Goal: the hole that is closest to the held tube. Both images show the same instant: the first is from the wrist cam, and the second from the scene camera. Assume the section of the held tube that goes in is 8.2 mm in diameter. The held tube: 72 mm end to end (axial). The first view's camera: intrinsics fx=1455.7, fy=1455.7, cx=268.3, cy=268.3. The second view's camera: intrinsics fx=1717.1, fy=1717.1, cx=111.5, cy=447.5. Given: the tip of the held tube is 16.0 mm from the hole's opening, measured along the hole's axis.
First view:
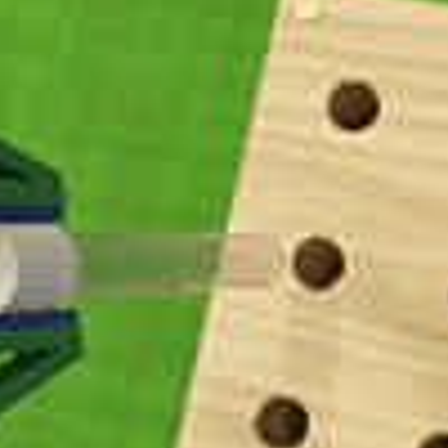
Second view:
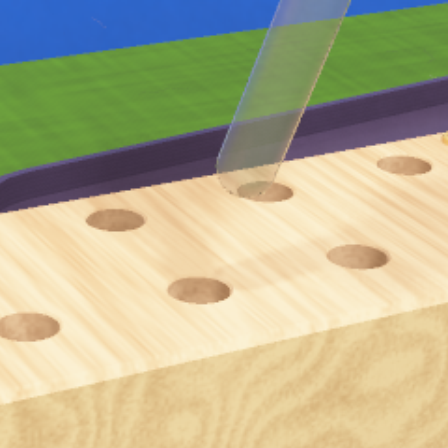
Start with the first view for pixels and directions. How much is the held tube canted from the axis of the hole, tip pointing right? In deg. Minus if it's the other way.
16
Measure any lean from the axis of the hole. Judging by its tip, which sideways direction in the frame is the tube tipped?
Right
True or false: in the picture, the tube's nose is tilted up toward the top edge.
True
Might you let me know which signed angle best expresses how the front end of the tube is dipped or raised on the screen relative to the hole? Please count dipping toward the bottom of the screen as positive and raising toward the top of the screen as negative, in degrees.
-8°
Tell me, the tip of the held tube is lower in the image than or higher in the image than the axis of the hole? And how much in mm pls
Lower, 1.4 mm
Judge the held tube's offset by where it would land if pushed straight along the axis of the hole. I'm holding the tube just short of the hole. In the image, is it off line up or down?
down
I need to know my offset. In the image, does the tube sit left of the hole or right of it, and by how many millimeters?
Left of it, 5.0 mm
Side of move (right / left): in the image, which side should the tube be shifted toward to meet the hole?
Right
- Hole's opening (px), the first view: [318, 263]
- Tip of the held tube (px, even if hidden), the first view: [271, 259]
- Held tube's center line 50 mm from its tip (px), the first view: [91, 265]
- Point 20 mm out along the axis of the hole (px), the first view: [299, 245]
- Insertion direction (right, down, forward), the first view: [0.17, 0.13, 0.98]
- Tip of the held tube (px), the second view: [236, 192]
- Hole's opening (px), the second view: [199, 288]
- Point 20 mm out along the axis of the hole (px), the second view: [205, 155]
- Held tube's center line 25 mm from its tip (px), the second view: [303, 29]
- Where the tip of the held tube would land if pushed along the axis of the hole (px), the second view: [230, 298]
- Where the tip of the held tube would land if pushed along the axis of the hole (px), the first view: [287, 272]
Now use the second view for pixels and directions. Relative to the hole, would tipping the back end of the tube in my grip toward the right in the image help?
No
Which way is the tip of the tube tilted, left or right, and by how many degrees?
Left, 17 degrees
